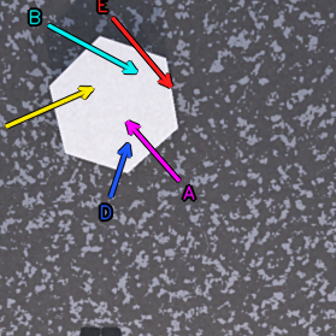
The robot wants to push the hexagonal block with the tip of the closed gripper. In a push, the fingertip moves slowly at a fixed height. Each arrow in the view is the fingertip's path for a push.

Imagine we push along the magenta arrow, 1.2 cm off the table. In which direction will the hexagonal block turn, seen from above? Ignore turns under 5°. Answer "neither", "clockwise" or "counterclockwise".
neither
